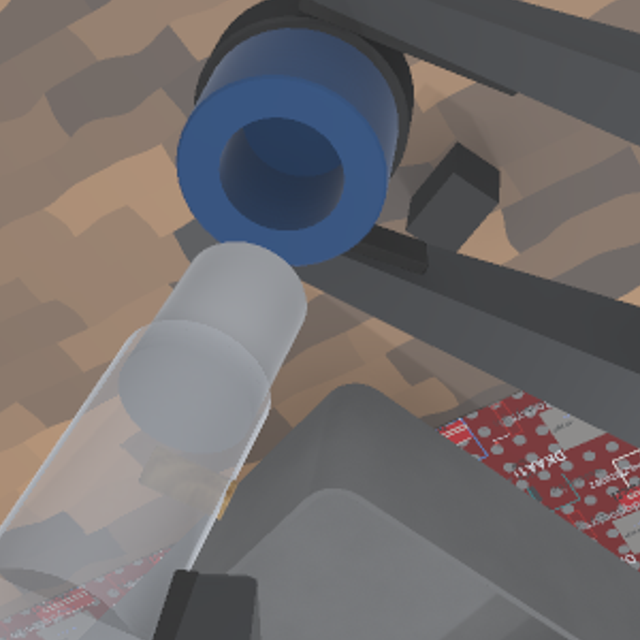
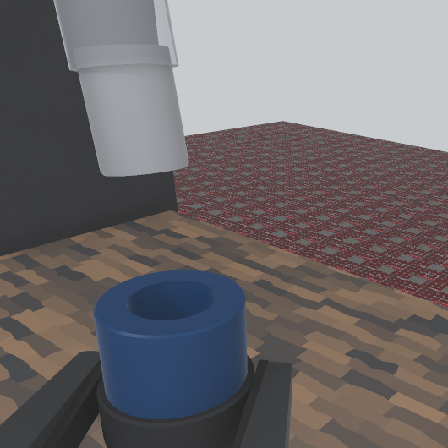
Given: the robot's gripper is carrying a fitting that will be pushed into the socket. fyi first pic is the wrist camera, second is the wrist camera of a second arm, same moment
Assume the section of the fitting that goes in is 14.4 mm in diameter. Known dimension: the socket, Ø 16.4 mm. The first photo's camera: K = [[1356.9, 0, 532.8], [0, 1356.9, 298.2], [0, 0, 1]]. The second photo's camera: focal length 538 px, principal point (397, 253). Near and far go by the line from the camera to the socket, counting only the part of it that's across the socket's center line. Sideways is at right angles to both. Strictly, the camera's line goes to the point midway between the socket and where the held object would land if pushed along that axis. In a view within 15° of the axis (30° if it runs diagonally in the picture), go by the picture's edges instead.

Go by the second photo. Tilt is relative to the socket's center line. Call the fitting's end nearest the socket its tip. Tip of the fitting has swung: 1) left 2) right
2

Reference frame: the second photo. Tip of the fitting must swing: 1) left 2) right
1

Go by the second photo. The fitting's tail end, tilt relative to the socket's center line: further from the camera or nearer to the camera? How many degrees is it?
Further, 9 degrees

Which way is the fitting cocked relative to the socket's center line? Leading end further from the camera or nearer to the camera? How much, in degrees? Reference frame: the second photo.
Nearer, 9 degrees

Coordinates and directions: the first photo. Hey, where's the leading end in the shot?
(248, 291)

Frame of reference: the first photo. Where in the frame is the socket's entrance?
(281, 175)

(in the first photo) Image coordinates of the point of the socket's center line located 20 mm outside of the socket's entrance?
(255, 247)

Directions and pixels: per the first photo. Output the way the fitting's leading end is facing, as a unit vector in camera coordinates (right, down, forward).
[0.16, -0.57, 0.81]

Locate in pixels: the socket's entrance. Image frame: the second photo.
(172, 298)

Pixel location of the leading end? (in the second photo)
(146, 170)

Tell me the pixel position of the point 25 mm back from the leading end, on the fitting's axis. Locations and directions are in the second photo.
(116, 17)

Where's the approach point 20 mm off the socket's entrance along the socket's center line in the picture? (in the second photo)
(164, 202)

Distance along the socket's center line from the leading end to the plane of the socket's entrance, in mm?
26.2 mm

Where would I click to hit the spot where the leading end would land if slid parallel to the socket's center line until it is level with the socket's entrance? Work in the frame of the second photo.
(159, 300)

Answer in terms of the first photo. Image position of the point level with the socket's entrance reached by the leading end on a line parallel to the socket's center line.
(283, 192)

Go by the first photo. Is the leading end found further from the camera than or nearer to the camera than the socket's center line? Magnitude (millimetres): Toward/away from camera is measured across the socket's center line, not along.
Further, 2.3 mm

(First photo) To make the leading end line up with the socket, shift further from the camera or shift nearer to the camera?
Nearer
